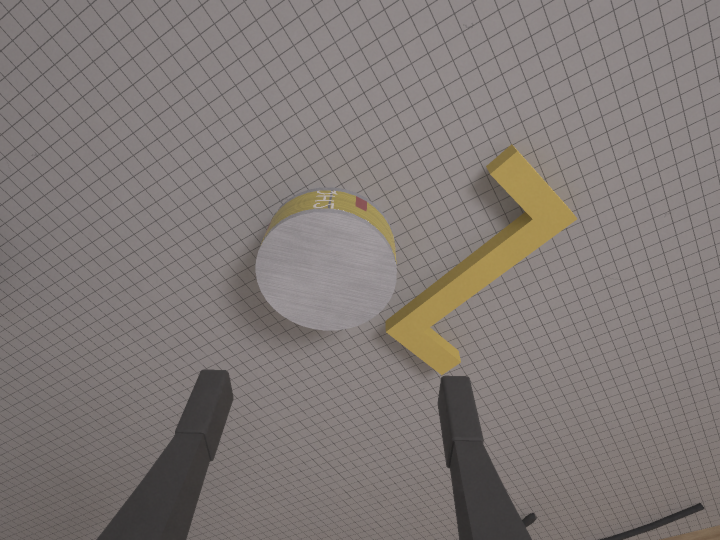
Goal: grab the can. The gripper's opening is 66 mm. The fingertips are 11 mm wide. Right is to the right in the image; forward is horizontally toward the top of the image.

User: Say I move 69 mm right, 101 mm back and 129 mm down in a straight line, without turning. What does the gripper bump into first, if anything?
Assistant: Nothing
